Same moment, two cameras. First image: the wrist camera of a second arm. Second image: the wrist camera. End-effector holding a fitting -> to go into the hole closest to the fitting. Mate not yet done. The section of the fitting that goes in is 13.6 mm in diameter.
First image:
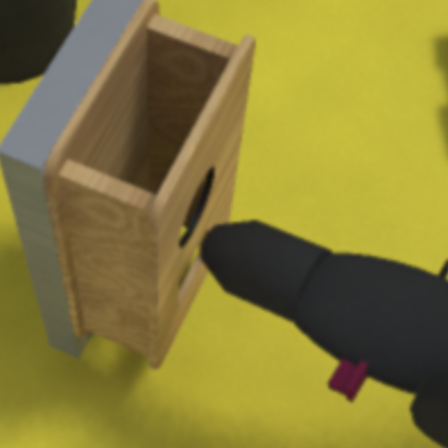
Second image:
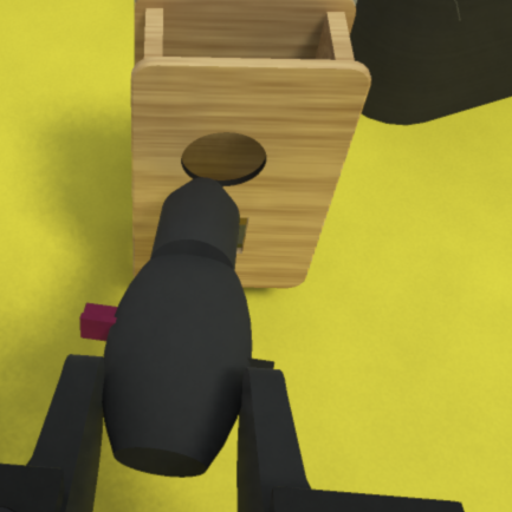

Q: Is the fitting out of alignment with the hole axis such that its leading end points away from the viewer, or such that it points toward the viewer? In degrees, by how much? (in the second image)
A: 15° away
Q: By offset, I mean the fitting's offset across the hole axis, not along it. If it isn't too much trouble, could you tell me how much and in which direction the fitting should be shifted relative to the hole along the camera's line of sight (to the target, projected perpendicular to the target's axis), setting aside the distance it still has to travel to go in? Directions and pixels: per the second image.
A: 3.7 mm toward the camera
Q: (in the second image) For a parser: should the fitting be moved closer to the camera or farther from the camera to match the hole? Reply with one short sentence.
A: It should be moved closer to the camera.
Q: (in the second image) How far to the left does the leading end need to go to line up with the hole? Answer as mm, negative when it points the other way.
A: -3.7
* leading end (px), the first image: (211, 243)
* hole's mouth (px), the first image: (197, 207)
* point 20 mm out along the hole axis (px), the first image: (305, 251)
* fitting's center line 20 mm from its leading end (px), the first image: (312, 286)
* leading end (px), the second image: (204, 193)
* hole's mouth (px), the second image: (223, 160)
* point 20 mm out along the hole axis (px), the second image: (228, 255)
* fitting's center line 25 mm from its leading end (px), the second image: (187, 292)
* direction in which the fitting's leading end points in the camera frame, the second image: [0.17, -0.61, 0.78]
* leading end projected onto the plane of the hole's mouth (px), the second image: (203, 174)
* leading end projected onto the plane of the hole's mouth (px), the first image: (188, 234)
